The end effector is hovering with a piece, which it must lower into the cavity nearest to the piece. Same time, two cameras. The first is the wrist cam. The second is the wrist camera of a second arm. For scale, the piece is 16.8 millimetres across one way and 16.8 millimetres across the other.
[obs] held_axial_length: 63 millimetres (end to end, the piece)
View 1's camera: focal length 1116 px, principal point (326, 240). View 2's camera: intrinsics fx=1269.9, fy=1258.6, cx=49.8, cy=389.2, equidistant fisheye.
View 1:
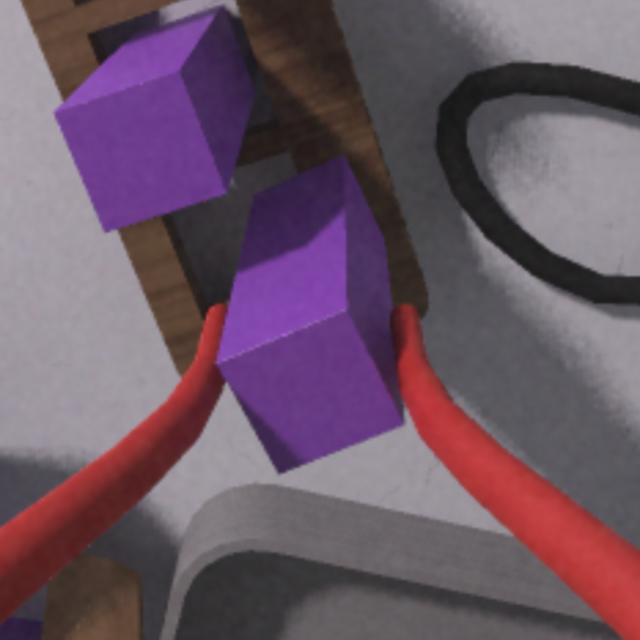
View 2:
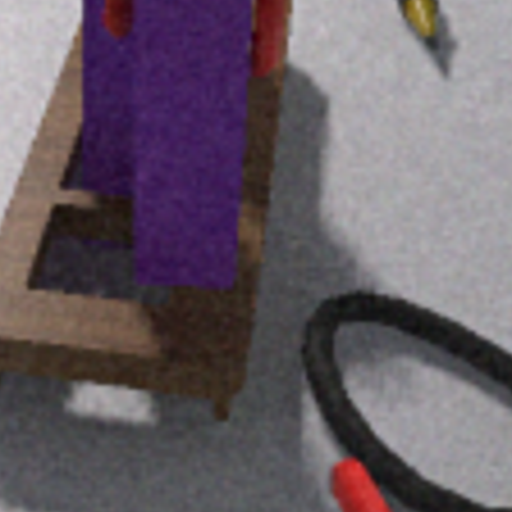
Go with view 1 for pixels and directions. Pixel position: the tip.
(319, 217)

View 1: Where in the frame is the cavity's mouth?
(245, 238)

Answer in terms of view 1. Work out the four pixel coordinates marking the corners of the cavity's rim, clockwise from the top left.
(152, 195), (289, 151), (335, 280), (203, 321)

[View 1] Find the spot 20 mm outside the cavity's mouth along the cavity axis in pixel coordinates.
(236, 280)

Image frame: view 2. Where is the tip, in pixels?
(185, 254)

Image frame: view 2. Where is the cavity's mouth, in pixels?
(107, 251)

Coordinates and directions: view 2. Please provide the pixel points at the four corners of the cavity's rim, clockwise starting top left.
(53, 202), (186, 217), (167, 306), (23, 288)

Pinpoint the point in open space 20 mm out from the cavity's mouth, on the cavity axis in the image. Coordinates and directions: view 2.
(108, 160)

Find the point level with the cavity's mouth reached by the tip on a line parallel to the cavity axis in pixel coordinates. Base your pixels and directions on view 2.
(184, 260)

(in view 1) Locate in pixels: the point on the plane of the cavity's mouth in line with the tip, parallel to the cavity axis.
(319, 214)

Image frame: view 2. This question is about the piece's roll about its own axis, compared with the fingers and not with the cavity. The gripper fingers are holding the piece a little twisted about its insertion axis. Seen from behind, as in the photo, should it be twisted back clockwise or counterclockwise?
Clockwise

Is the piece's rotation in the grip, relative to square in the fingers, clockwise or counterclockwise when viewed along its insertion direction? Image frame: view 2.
Counterclockwise

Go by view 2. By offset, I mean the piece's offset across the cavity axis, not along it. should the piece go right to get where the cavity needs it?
no

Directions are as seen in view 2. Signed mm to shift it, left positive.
13.6 mm

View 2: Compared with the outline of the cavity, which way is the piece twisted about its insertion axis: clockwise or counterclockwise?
It's twisted counterclockwise.

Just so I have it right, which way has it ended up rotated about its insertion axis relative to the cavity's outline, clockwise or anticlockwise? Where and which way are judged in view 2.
Anticlockwise

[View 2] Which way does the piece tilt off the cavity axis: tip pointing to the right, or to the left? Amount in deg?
Right, 1°

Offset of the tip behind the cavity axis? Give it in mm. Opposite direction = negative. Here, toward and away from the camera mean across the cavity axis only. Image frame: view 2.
-1.6

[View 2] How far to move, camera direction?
1.6 mm away from the camera.

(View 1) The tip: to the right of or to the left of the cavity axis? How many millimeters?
Right, 12.3 mm

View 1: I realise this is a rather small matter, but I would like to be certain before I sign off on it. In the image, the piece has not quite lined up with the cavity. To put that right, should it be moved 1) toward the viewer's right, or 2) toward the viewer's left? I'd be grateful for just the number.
2
